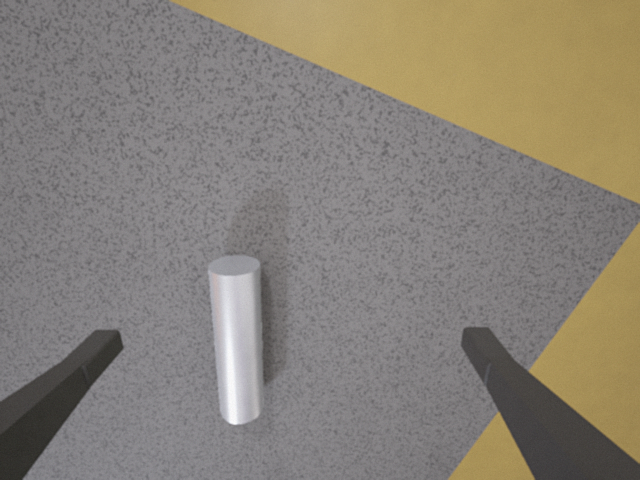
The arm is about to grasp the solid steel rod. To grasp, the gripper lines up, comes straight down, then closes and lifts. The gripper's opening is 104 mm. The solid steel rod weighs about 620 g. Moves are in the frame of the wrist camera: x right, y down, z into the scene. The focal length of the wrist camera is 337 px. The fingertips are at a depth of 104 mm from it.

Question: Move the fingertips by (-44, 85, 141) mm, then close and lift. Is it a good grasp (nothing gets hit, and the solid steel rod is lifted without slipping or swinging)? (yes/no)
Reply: no

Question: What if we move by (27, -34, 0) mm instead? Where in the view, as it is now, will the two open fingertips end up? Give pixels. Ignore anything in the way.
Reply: (209, 229) and (548, 226)

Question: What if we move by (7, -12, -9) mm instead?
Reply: (128, 305) and (498, 302)

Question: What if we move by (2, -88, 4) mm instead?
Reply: (136, 60) and (462, 55)

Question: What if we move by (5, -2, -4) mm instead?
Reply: (130, 337) and (482, 335)
